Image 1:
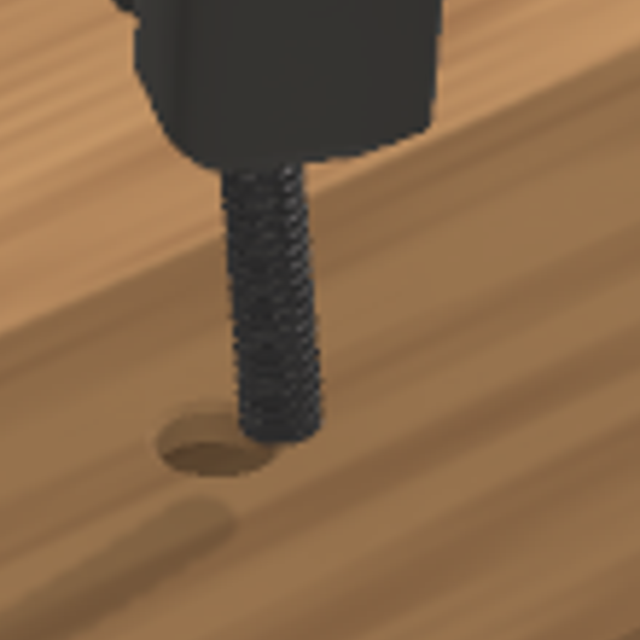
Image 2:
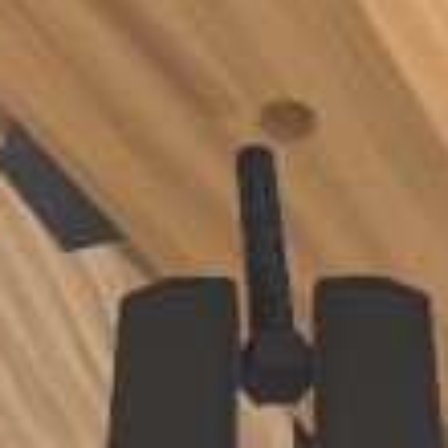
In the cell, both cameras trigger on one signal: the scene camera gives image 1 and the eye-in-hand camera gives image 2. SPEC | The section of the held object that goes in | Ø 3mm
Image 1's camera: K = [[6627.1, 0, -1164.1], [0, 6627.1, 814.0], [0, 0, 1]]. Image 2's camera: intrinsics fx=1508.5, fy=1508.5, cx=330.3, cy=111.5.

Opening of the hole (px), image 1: [214, 438]

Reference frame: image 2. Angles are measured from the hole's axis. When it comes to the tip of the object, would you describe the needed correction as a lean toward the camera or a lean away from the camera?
Toward
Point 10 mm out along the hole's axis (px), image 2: [286, 228]
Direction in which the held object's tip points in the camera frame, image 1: [0.19, 0.81, 0.55]
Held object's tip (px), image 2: [254, 157]
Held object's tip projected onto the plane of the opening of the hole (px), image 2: [255, 138]

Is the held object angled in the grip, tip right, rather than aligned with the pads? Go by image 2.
No
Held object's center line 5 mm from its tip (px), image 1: [272, 304]
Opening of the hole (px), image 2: [285, 123]
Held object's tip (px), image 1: [282, 425]
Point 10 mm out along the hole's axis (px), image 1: [228, 201]
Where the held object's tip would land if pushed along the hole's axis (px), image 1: [279, 468]
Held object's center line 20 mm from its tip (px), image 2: [276, 368]

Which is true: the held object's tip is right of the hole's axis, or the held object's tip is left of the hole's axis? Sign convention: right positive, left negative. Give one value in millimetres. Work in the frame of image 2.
-2.3

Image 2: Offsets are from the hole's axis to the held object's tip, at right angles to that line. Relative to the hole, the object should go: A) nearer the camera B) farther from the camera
A

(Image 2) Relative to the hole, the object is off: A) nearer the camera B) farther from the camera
B

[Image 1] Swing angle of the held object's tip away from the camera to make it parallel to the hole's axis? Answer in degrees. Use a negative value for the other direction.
2
